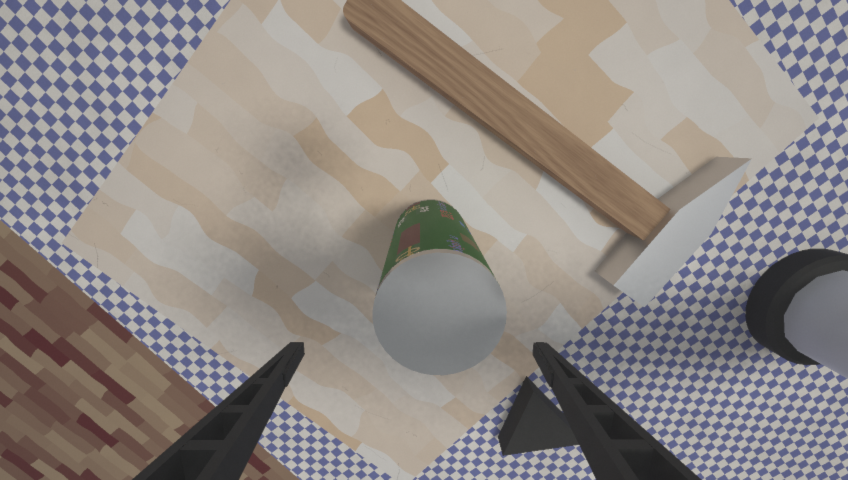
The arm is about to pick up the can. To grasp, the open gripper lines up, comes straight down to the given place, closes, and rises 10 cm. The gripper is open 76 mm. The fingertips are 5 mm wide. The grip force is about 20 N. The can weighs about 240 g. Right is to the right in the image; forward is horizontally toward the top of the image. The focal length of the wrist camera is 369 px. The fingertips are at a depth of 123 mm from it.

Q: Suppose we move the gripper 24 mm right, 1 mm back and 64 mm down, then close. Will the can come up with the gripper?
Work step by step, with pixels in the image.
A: Open fingertips: (392, 280) and (542, 281)
Their height above the table: 93 mm
Way in: a finger hits the can at (382, 323).
Answer: No

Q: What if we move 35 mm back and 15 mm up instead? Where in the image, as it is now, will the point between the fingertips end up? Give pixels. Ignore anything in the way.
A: (419, 471)

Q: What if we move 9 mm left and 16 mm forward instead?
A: (389, 305)
